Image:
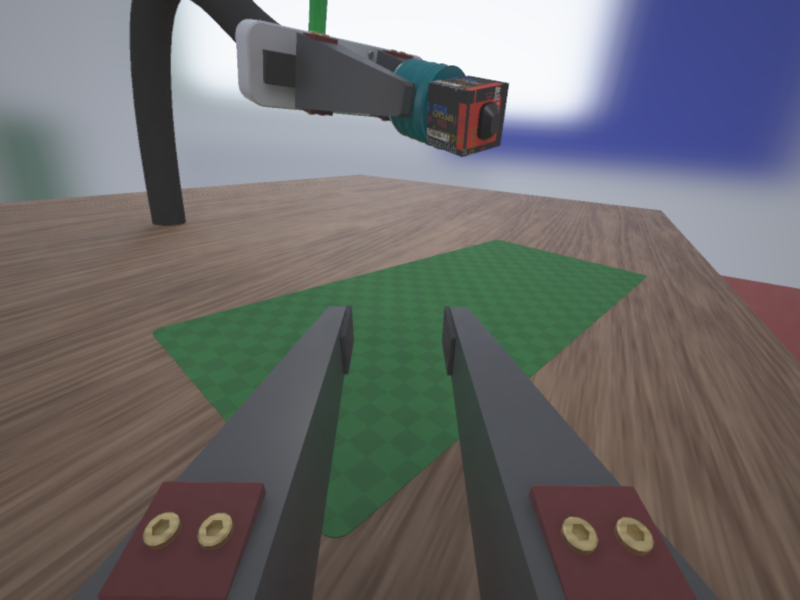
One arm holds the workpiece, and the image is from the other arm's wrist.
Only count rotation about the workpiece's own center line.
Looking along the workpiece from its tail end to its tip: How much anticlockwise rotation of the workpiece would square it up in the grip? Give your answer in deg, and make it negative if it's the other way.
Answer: 13

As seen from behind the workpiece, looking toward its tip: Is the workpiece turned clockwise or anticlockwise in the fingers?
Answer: Clockwise

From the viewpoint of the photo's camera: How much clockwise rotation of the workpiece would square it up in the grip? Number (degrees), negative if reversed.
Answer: 13
